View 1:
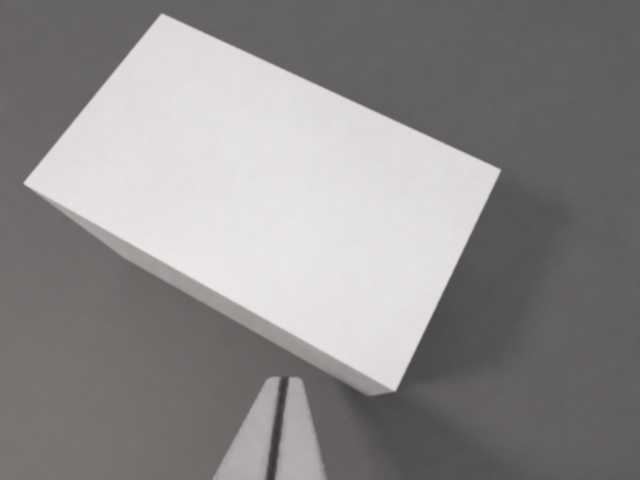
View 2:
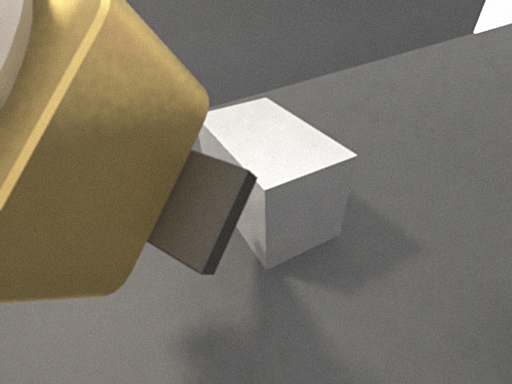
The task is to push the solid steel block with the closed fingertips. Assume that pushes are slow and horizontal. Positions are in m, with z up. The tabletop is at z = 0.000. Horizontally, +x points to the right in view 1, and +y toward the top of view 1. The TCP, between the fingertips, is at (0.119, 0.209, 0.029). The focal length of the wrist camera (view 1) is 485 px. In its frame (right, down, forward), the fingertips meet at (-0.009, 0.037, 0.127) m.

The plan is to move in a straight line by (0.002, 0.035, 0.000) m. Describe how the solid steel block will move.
It slides, and turns counterclockwise by about 15° (seen from above).

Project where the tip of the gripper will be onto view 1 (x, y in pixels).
(294, 253)

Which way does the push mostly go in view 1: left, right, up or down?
up
